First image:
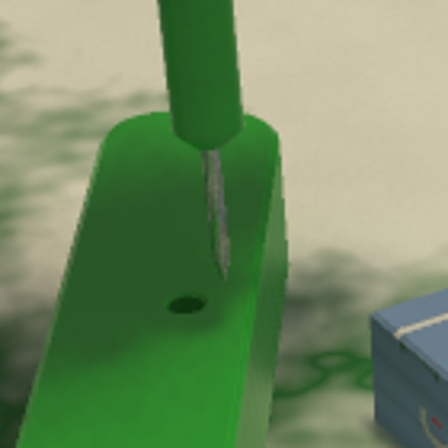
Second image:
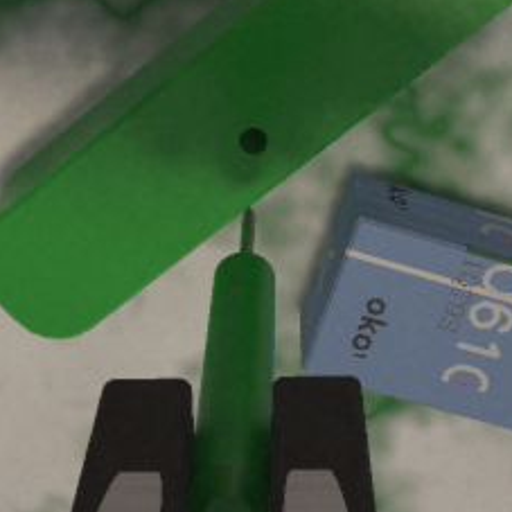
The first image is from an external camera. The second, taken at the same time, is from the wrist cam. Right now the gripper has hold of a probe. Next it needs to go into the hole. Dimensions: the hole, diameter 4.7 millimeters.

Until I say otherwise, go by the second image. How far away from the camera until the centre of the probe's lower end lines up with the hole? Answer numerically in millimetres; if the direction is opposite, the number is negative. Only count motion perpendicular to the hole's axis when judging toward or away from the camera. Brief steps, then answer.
The second image: tip at (249, 206), hole at (253, 142)
The first image: tip at (223, 279), hole at (185, 302)
Let g be the gap along the axis, d the offset away from the second image's camera, and s the offset to the right in the second image
s ≈ 0.1 mm
In the second image it looks 10.0 mm out along the axis: 0.42 g + 0.91 d = 10.0
In the first image it looks 2.4 mm out along the axis: 0.87 g - 0.4 d + 0.3 s = 2.4
Solving: g = 6.4 mm, d = 8.0 mm
=> -8.0

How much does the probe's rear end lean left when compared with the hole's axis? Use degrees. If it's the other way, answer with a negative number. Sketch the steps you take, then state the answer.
Tip at (249, 206)
50 mm back along its center line: (234, 428)
If it were straight, that would be at (236, 429)
The difference has a component of 1.7 px left
At about 9.07 px/mm, that's 1.7 / 9.07 = 0.2 mm
Its rear end leans asin(0.2 / 50) = 0° that way
=> 0

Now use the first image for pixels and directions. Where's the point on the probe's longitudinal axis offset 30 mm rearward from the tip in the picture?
(200, 50)

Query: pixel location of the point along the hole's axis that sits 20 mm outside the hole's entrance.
(170, 159)

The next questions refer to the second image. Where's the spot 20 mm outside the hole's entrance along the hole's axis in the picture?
(249, 202)

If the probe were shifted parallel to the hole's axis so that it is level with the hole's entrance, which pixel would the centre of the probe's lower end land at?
(250, 187)

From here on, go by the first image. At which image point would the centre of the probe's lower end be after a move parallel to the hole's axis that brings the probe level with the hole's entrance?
(227, 324)
